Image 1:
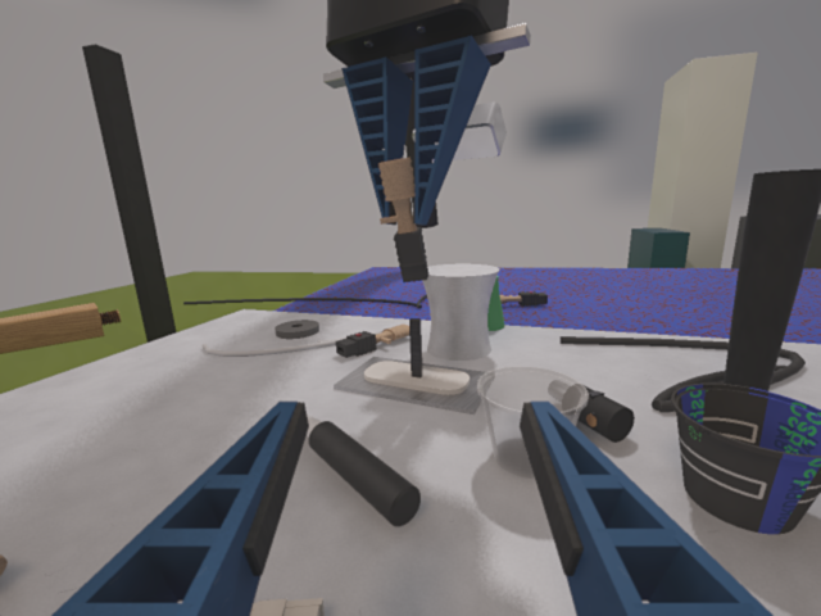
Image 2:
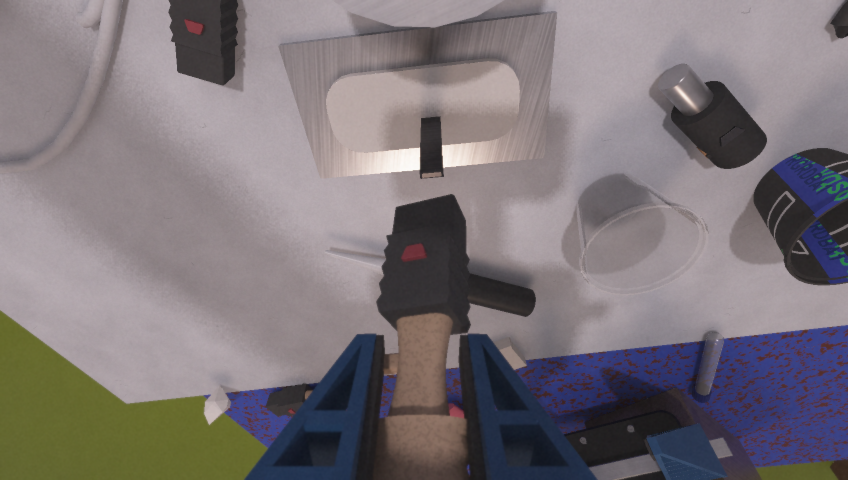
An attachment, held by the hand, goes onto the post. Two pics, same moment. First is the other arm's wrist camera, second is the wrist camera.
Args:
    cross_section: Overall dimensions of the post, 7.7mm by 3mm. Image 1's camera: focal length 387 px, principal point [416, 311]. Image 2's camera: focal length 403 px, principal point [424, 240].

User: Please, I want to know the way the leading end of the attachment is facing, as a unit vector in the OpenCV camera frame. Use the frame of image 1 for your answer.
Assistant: [0.17, 0.90, 0.40]
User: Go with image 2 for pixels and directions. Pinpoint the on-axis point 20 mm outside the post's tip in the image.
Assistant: [432, 211]
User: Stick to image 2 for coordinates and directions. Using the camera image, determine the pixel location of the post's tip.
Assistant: [431, 175]
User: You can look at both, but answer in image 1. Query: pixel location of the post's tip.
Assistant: [415, 318]
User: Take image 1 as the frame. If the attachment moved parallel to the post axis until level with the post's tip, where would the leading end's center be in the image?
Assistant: [417, 317]
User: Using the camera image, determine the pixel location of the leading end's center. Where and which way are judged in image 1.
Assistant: [416, 278]
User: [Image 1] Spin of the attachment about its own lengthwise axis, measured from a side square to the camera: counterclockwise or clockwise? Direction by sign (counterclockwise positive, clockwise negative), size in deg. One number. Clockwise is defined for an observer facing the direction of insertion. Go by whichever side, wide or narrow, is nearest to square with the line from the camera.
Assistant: -11
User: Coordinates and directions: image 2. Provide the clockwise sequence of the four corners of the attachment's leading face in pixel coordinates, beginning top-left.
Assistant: [394, 206], [453, 192], [466, 221], [411, 233]
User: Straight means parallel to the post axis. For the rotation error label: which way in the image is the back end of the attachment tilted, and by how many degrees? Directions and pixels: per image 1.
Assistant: Left, 8°
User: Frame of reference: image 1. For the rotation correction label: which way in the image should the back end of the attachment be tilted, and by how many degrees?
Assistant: Right, 8°
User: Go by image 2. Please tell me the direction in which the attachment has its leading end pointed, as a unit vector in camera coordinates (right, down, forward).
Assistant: [0.06, -0.78, 0.62]
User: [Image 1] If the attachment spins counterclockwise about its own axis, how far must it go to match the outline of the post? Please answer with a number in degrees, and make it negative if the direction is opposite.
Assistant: -15
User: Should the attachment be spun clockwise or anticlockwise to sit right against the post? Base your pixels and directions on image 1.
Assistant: clockwise
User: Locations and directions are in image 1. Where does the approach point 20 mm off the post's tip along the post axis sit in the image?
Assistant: [414, 289]
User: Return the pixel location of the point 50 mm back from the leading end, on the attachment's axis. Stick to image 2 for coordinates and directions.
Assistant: [419, 410]
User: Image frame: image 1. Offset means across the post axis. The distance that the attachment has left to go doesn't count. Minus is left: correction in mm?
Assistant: -2 mm
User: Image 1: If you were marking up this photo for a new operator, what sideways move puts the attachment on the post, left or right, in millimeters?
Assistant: Left, 2 mm
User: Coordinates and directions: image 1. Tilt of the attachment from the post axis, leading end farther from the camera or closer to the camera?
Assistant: farther
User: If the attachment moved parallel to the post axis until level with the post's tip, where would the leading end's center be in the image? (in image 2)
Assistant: [430, 164]
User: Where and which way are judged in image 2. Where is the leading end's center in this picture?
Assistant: [431, 214]
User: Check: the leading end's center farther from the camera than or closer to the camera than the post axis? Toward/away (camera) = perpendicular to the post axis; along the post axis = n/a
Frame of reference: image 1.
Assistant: farther
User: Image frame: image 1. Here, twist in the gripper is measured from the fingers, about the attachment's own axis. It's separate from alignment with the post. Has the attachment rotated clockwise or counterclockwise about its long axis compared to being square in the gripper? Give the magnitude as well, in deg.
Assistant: counterclockwise, 21 deg
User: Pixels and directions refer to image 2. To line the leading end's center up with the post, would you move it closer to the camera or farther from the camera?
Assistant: farther
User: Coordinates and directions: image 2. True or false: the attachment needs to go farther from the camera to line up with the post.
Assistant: True
